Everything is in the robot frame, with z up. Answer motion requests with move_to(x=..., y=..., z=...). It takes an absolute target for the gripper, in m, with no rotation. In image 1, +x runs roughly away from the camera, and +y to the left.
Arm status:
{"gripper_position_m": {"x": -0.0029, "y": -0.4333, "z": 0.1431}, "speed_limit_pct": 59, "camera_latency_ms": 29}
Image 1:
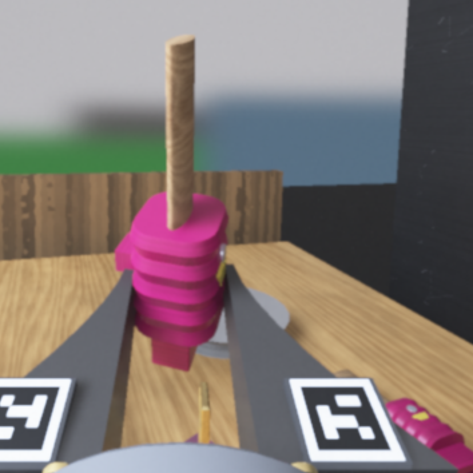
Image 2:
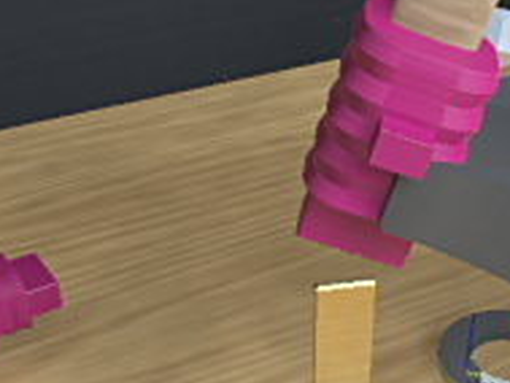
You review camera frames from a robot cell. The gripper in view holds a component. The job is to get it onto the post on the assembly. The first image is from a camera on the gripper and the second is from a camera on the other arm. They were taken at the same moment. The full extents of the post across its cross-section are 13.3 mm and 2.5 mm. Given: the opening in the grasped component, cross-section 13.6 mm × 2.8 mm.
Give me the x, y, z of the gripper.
{"x": -0.0029, "y": -0.4333, "z": 0.1431}

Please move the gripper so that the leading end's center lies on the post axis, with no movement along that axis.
move_to(x=-0.0039, y=-0.4411, z=0.1431)

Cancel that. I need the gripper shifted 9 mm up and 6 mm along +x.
move_to(x=0.0031, y=-0.4333, z=0.1521)
